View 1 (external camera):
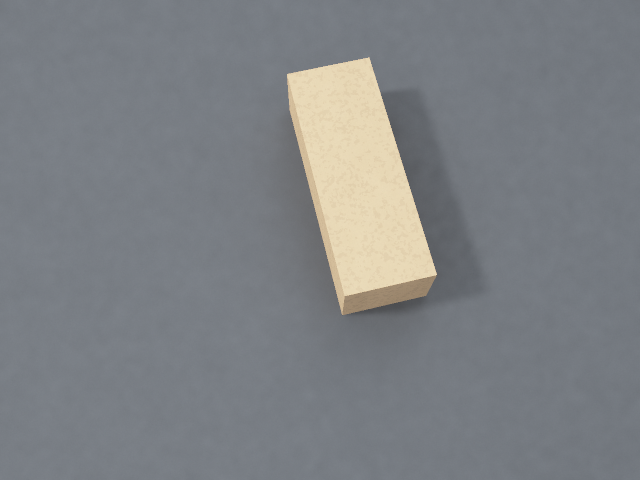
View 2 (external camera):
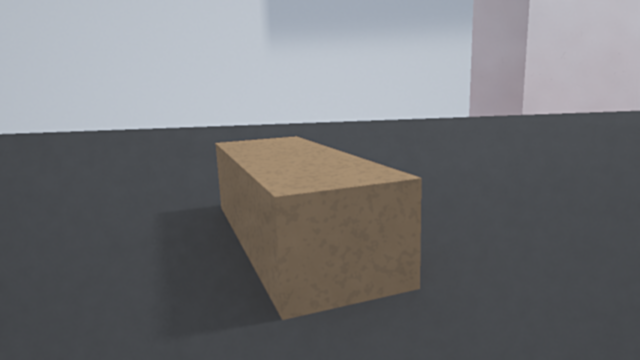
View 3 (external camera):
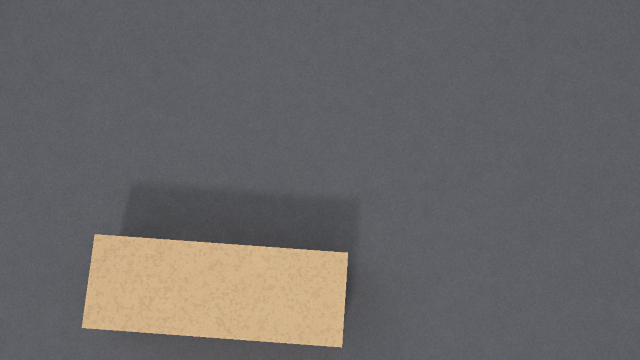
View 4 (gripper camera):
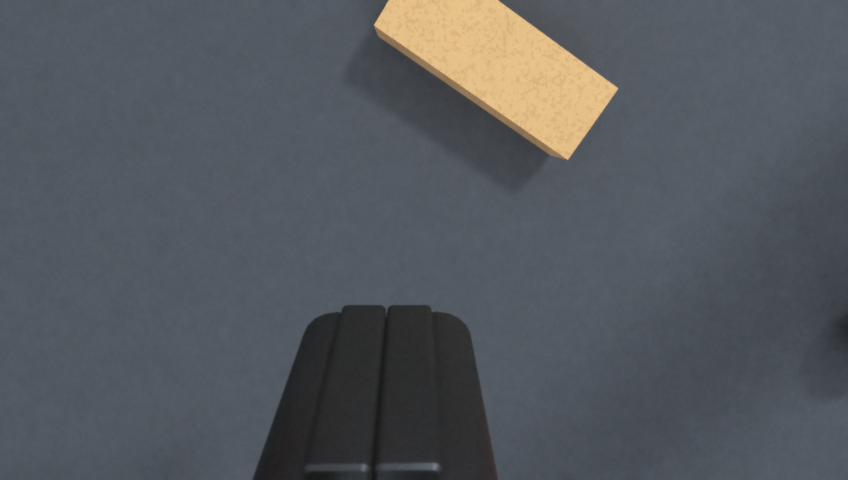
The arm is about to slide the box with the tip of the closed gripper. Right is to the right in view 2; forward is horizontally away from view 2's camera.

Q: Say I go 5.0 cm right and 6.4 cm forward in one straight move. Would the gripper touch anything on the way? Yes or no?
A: No
